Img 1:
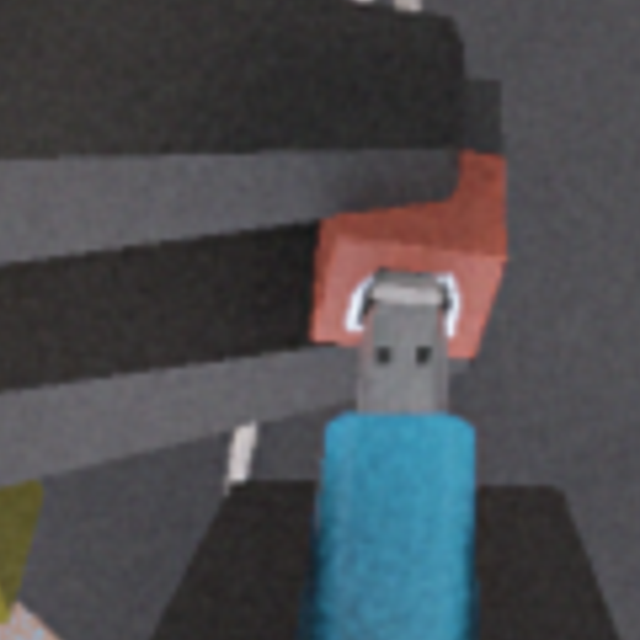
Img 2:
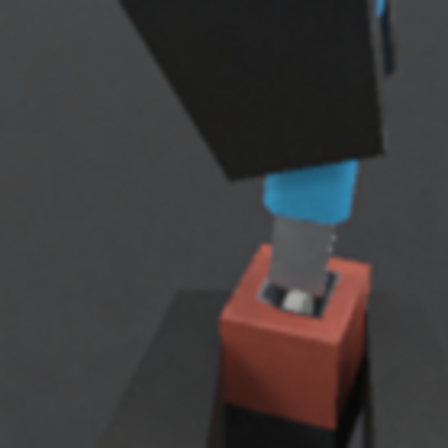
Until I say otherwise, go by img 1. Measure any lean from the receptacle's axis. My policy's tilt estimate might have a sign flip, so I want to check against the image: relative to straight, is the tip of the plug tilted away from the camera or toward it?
The tip is tilted toward the camera.
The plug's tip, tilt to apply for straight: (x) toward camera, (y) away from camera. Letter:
y
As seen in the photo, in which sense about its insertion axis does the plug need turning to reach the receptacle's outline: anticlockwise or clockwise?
clockwise
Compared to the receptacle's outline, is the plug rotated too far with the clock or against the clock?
against
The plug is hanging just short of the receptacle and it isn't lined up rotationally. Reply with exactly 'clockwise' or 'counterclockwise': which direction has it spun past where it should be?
counterclockwise
